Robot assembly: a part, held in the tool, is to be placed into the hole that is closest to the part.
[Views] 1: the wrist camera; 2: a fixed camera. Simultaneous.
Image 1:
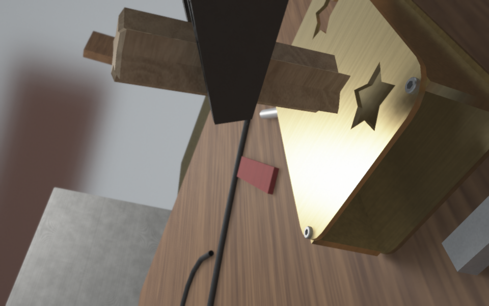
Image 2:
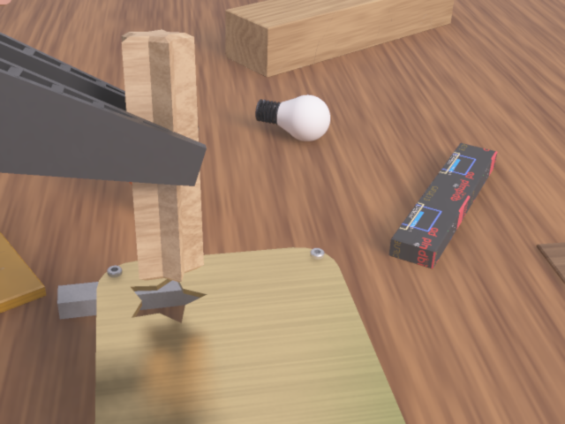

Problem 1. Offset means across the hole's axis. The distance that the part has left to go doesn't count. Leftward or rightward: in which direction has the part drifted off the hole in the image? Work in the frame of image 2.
Rightward

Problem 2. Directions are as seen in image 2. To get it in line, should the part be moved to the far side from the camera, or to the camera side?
To the far side from the camera, 3.0 mm.

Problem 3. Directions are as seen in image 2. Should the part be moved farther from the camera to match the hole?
Yes

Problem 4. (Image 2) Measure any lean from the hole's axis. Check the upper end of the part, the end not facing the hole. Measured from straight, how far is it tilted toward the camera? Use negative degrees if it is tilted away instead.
-12°

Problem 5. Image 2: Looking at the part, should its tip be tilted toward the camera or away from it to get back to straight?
away

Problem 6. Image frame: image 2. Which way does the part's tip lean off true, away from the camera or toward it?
Toward
